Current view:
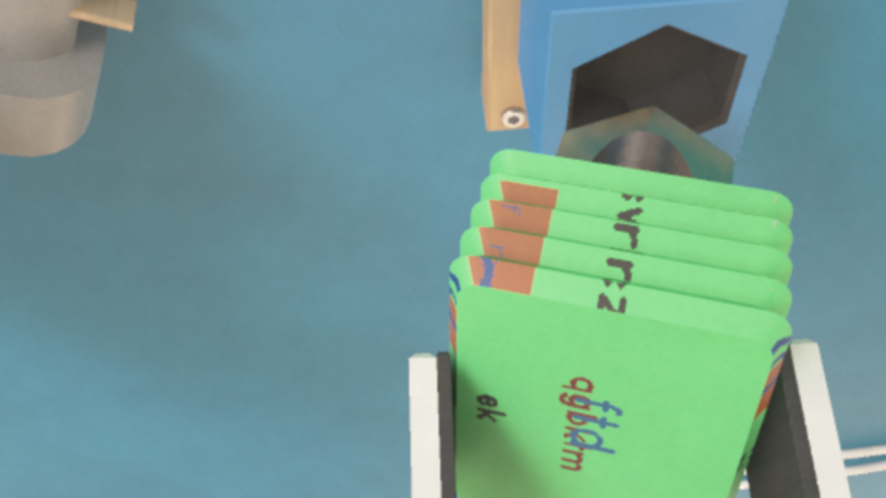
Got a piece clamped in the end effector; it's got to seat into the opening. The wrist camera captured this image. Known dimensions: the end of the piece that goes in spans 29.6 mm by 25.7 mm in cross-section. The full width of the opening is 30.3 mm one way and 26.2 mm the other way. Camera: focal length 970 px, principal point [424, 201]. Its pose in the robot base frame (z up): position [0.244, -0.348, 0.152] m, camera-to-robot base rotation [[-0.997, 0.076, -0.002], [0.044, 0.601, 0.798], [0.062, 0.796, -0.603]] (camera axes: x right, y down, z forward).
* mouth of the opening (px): [652, 96]
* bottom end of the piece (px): [641, 178]
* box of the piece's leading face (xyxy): [562, 108, 727, 241]
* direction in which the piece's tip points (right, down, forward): [0.28, -0.63, 0.72]
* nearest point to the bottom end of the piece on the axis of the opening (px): [673, 172]
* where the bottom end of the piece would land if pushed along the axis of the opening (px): [622, 102]

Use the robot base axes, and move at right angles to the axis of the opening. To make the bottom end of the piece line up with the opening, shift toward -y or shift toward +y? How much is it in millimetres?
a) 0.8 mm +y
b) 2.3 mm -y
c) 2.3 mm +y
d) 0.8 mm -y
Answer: d

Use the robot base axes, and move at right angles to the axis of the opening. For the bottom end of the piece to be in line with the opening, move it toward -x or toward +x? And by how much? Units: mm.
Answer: -x, 4.9 mm

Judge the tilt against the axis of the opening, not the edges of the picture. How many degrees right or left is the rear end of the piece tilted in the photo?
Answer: 15° left.

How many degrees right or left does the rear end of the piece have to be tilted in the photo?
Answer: 15° right.

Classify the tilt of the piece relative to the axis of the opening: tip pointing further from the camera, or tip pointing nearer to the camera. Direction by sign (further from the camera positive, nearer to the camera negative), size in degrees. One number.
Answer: 18

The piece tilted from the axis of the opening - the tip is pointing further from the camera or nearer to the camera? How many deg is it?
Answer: further, 18 deg

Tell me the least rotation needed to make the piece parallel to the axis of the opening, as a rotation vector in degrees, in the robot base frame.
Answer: [-12, -19, 0]

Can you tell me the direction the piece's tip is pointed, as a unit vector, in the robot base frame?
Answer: [-0.33, 0.21, -0.92]

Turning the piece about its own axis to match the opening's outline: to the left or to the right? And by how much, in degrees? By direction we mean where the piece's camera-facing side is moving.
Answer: 0 deg
